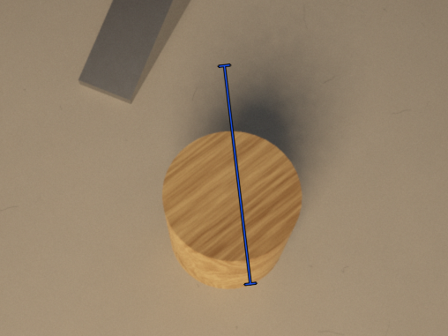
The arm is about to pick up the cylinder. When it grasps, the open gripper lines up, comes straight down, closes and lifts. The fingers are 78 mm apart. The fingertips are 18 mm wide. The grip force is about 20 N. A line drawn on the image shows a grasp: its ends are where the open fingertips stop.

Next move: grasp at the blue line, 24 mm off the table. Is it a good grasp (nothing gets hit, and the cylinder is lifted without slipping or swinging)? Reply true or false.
true
